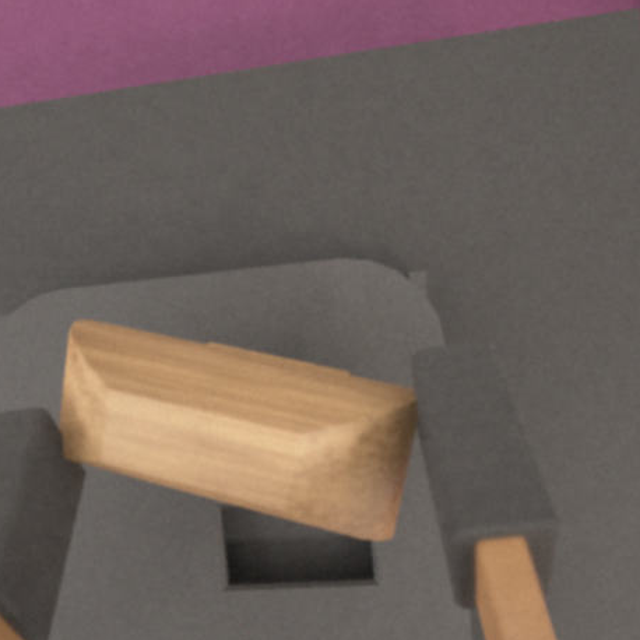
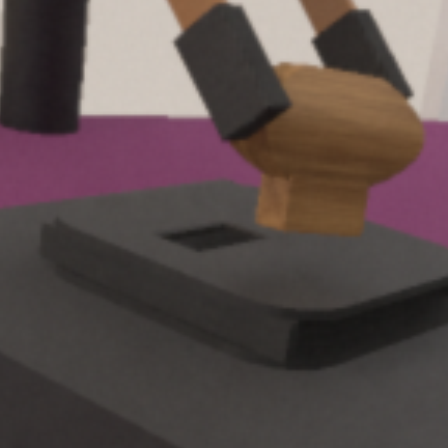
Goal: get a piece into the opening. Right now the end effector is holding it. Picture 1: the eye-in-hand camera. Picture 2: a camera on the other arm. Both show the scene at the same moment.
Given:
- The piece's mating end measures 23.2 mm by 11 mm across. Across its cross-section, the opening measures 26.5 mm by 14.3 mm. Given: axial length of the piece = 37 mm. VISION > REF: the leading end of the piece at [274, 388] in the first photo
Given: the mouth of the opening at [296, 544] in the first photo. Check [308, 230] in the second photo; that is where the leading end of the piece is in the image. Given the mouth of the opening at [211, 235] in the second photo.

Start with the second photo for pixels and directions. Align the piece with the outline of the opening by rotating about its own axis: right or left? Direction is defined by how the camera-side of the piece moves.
Right

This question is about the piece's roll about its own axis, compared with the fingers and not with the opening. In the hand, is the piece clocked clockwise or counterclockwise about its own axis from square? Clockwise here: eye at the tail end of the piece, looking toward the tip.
Clockwise

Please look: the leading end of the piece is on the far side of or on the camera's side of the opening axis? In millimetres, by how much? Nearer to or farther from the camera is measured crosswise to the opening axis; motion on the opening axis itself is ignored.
Camera's side, 16.9 mm

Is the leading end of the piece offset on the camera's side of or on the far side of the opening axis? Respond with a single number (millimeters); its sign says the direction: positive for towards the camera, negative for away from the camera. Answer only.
16.9

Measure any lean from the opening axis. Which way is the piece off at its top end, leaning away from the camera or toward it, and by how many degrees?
Away from the camera, 10°

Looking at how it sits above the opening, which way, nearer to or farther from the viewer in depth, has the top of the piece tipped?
Away from the viewer

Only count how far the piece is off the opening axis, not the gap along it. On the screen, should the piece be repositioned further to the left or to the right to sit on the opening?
It should be repositioned further to the left.

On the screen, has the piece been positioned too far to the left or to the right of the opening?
It has been positioned too far to the right.
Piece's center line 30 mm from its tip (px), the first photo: [215, 433]
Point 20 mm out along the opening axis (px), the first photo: [284, 582]
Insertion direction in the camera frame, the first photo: [0.15, -0.02, 0.99]
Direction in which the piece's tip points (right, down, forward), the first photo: [0.28, -0.15, 0.95]
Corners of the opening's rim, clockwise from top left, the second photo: [154, 233], [224, 221], [266, 236], [197, 250]
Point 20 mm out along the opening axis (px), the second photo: [222, 157]
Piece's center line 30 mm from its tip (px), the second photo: [328, 101]
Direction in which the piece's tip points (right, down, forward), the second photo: [-0.14, 0.98, 0.13]
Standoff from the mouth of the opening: 9.5 mm
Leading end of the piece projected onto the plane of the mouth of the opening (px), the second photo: [302, 269]
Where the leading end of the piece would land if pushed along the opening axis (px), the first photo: [280, 385]

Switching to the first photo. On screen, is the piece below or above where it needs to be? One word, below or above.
above

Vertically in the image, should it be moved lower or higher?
Lower

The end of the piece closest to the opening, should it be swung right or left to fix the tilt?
It should be swung left.

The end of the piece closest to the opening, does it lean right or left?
It leans right.
